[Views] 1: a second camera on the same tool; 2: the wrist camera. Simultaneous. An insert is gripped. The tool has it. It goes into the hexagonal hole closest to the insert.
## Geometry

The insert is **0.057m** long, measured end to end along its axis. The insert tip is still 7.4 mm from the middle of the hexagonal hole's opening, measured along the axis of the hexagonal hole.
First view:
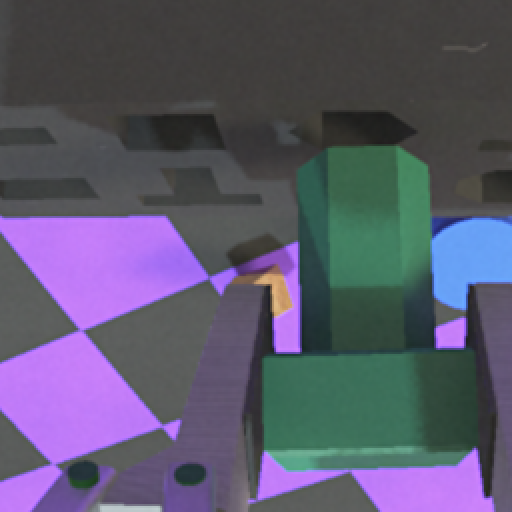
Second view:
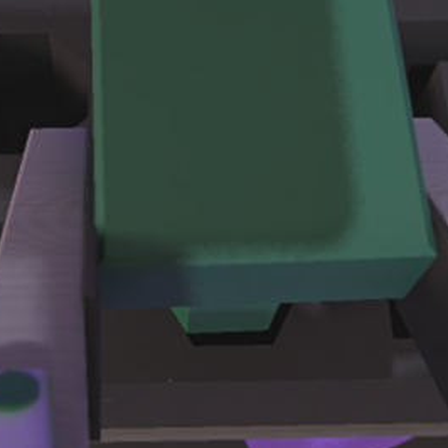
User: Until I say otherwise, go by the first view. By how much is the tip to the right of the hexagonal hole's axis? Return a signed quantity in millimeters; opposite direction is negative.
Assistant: 1.8
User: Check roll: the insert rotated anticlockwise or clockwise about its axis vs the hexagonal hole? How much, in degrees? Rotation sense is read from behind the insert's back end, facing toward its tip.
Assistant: Anticlockwise, 1°
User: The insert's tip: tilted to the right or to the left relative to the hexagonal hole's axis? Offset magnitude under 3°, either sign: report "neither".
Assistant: neither
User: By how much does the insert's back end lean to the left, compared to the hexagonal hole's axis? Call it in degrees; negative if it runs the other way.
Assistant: -1
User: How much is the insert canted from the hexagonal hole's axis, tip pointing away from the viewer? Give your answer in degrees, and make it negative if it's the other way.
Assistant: 3
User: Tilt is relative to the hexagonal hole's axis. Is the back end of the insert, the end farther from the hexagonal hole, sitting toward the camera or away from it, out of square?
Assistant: Toward the camera
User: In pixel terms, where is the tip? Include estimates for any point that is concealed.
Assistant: (362, 167)
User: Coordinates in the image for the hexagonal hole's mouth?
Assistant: (353, 131)
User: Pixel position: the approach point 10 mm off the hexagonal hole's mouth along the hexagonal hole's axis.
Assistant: (353, 180)
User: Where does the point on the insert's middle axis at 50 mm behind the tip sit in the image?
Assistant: (370, 425)
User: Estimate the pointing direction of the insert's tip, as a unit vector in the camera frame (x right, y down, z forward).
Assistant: [-0.03, -0.97, 0.26]
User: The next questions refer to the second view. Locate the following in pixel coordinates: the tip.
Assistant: (222, 263)
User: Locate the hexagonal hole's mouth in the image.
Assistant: (229, 279)
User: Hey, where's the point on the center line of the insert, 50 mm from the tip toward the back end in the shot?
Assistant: (247, 131)
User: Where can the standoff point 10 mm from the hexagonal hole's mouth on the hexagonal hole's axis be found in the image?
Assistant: (234, 258)
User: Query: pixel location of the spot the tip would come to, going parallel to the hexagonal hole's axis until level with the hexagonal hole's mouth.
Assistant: (218, 279)
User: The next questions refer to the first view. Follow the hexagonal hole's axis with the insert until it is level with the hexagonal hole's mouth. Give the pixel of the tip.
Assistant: (362, 132)
